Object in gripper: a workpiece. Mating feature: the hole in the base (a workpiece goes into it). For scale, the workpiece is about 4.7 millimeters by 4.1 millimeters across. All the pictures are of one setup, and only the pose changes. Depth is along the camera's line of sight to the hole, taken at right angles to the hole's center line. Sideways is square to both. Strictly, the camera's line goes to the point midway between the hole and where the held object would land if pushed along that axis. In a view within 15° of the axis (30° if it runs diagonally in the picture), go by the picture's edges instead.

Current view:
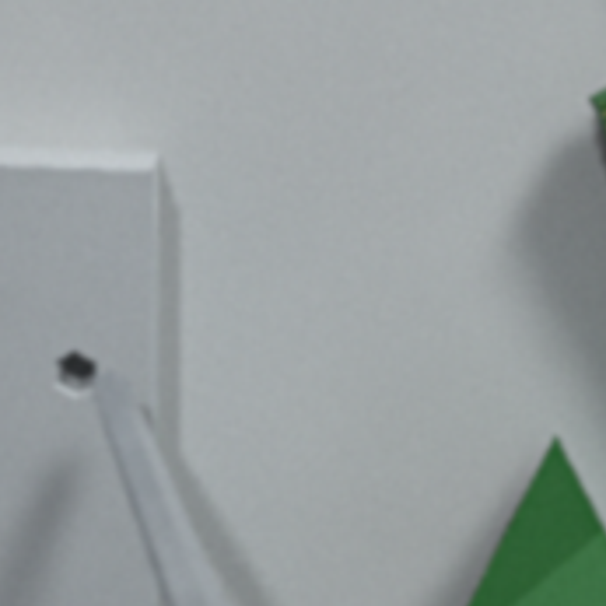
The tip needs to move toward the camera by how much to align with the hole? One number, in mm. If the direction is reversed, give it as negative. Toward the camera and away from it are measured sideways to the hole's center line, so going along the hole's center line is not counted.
-1.8

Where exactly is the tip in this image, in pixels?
[110, 388]

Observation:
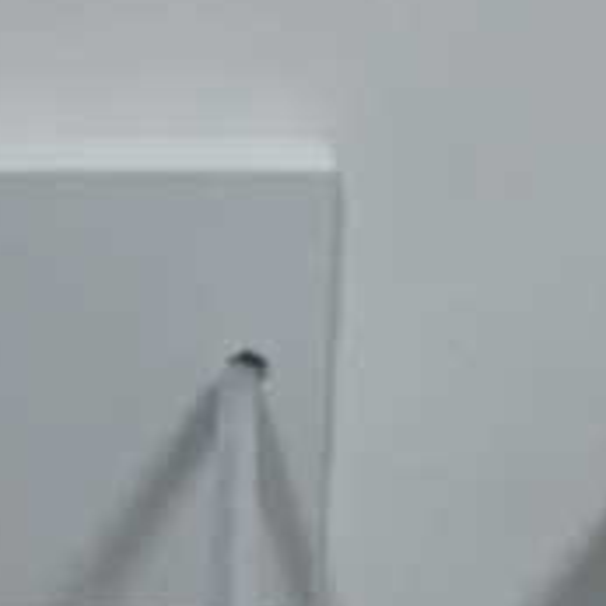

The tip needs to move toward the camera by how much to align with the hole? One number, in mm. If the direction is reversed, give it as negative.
-0.2

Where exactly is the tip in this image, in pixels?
[237, 379]

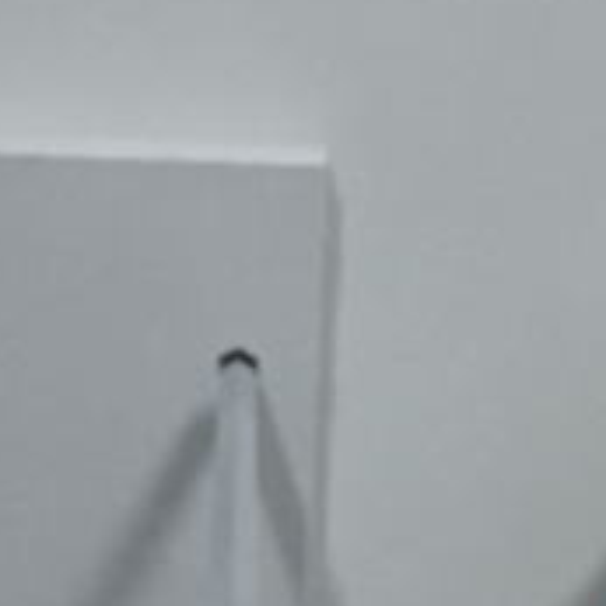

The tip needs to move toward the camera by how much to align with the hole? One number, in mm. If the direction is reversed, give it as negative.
0.0

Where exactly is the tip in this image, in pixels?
[237, 379]

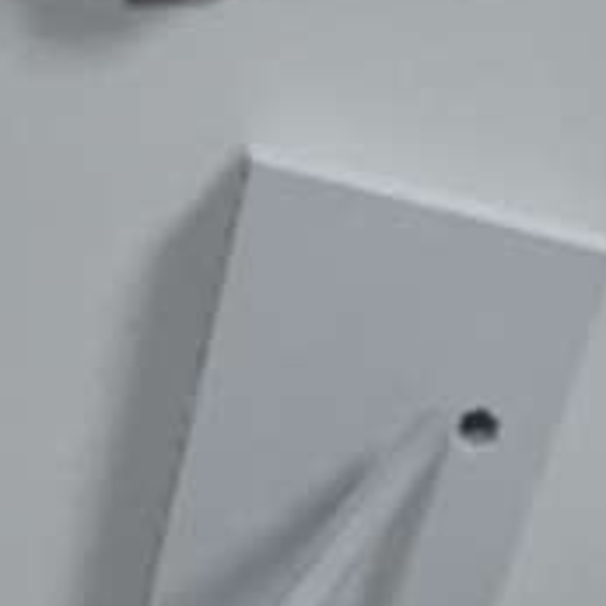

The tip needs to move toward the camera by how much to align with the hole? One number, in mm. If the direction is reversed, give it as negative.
-4.3

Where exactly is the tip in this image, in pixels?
[434, 425]

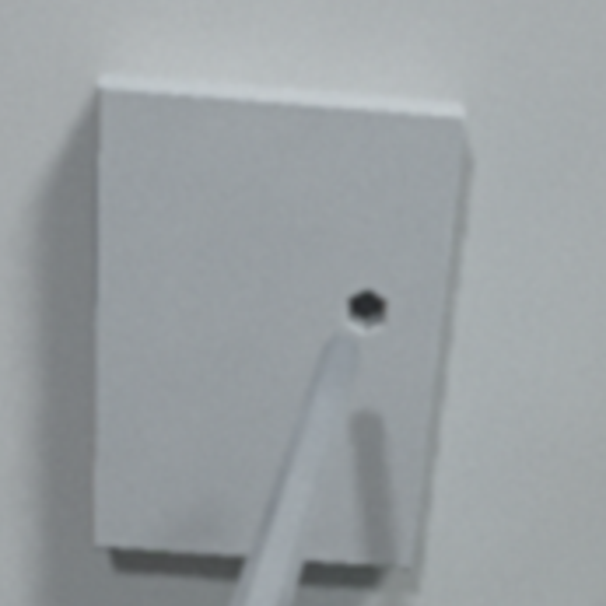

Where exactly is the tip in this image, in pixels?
[341, 351]

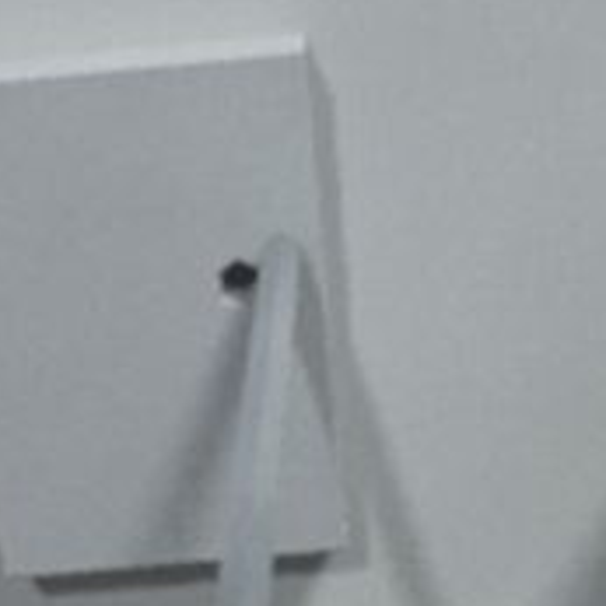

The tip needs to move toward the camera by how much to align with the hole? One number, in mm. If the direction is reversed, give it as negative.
-4.4

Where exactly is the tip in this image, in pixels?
[282, 250]
